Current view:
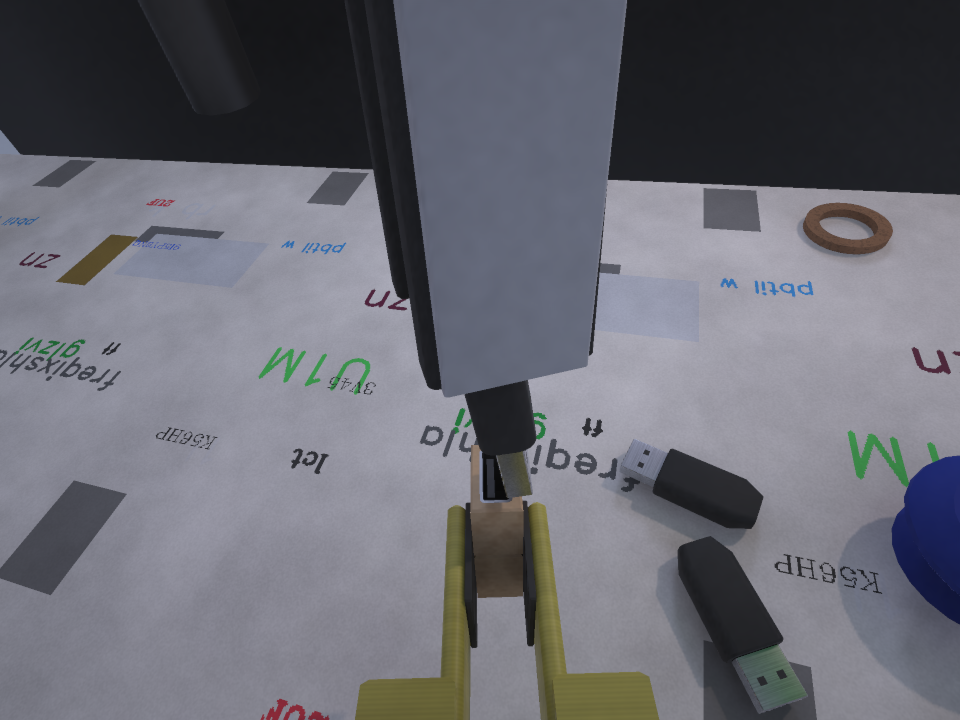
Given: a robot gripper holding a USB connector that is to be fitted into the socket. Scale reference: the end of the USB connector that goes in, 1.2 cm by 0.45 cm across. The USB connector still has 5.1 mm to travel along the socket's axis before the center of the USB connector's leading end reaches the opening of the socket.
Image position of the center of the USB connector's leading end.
[517, 470]
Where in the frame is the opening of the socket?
[495, 474]
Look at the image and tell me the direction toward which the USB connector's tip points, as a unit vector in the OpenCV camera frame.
[0.20, 0.80, 0.56]
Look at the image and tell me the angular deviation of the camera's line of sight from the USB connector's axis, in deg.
43
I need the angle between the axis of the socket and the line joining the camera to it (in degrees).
42
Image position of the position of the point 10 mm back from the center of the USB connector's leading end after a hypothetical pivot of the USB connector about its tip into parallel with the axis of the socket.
[517, 429]
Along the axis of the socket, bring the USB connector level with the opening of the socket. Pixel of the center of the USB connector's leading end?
[517, 489]
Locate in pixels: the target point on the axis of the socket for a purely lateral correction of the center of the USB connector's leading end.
[494, 455]
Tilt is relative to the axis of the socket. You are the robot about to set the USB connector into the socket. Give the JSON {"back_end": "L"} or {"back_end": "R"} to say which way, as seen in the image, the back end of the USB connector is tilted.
{"back_end": "L"}
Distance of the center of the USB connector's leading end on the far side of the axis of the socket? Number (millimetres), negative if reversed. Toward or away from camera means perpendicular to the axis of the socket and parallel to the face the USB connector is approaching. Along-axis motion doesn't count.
-3.8
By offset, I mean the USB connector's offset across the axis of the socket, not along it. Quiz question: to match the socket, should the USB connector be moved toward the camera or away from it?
Away from it
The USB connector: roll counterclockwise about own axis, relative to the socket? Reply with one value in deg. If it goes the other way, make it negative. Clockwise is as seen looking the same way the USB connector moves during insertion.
0
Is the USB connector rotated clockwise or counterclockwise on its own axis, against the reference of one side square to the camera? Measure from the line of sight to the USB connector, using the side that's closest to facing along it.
Clockwise
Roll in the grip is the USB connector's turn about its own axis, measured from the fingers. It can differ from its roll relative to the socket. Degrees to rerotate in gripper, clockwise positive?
-15°
